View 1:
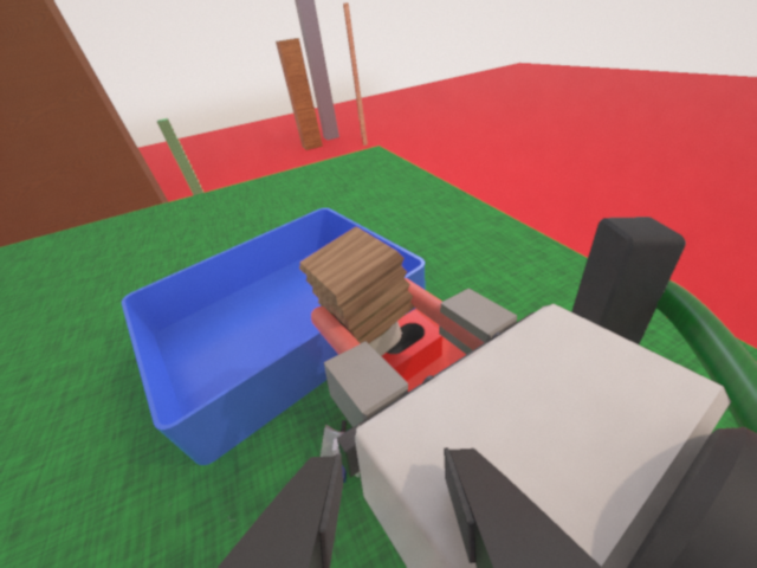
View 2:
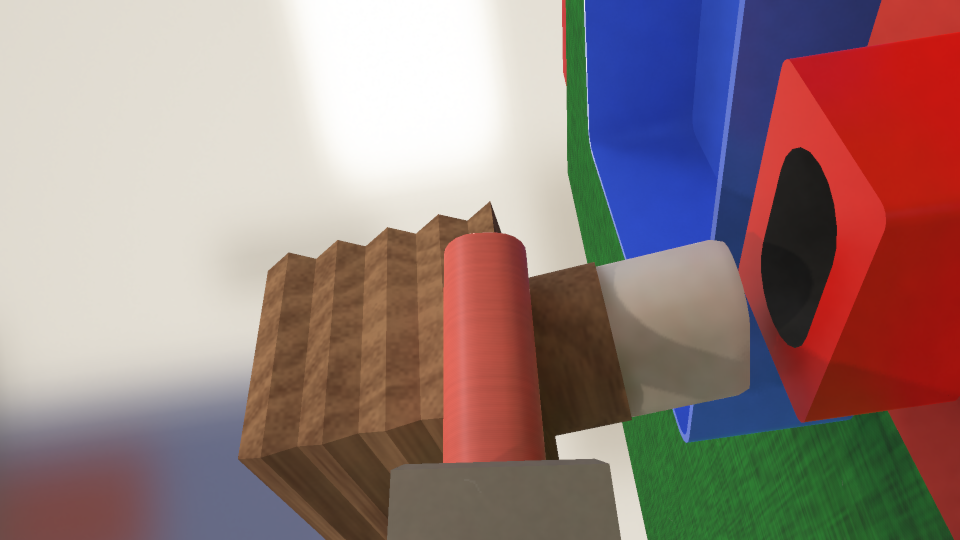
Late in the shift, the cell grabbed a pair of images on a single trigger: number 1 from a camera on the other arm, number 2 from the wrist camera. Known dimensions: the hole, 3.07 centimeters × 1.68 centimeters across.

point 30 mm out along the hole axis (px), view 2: (565, 287)
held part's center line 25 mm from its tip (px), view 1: (370, 317)
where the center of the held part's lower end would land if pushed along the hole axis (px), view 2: (768, 313)
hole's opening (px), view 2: (793, 253)
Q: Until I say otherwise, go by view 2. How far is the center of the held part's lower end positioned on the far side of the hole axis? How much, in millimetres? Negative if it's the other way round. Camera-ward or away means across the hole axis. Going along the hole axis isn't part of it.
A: +13.6
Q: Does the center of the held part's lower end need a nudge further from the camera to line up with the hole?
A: no
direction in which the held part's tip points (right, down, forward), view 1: [0.23, 0.70, 0.68]
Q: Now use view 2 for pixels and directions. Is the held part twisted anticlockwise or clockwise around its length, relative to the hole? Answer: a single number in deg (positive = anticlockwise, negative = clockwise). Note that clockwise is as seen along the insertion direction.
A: +2
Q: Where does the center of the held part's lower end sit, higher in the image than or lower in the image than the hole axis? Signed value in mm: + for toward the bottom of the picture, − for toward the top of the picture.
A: +7.7
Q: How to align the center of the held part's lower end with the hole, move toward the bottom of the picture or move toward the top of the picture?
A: up
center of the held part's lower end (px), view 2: (734, 318)
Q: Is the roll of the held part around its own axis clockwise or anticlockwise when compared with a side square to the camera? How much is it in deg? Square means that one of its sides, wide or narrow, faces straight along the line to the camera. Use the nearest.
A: 35° anticlockwise
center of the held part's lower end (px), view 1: (380, 343)
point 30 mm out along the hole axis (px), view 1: (399, 302)
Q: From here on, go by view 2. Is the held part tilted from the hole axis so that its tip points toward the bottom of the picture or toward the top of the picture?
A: up
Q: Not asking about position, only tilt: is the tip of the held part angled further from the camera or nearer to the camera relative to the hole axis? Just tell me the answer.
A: nearer
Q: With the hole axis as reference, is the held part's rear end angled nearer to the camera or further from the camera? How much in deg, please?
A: 7° further
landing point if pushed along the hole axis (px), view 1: (381, 348)
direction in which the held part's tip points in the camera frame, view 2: [0.96, -0.23, -0.14]
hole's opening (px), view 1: (403, 337)
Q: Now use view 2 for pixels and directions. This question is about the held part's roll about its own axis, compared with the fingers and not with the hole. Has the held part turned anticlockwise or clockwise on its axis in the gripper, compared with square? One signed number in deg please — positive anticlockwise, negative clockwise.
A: +2
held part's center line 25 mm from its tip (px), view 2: (569, 354)
